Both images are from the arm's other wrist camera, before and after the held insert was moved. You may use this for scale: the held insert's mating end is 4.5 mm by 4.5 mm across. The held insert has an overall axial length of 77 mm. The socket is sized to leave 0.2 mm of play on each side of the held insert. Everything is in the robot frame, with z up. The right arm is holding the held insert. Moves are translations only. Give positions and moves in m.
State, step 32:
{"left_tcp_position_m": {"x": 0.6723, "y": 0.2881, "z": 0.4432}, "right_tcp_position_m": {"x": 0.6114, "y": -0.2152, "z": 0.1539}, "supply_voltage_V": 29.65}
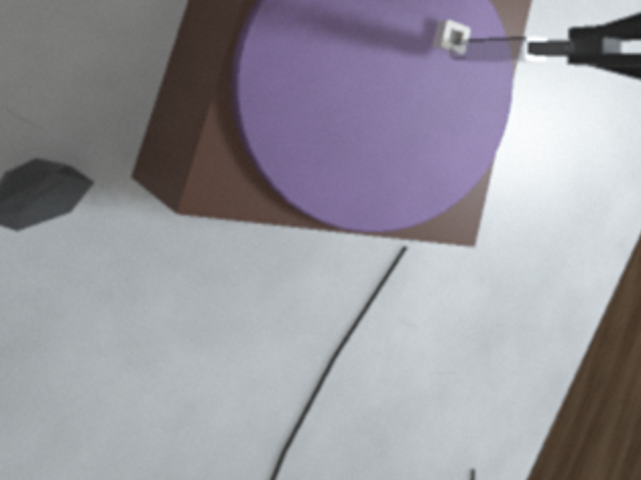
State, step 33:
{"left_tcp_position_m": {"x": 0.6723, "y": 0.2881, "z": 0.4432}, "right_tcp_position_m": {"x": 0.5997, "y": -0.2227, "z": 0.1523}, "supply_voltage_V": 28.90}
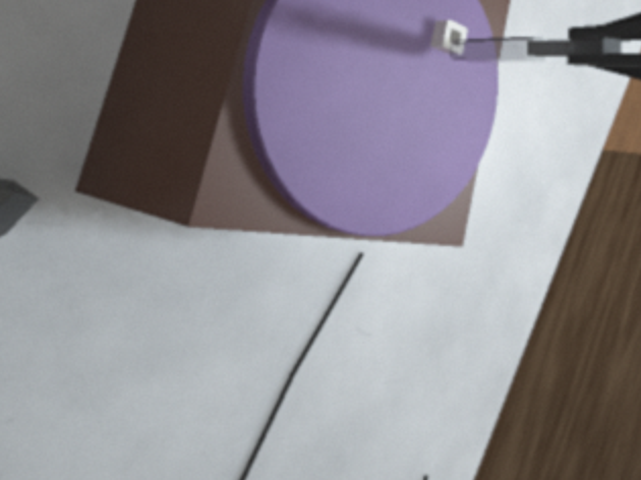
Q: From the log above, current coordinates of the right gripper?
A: {"x": 0.5997, "y": -0.2227, "z": 0.1523}

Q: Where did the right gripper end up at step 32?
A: {"x": 0.6114, "y": -0.2152, "z": 0.1539}
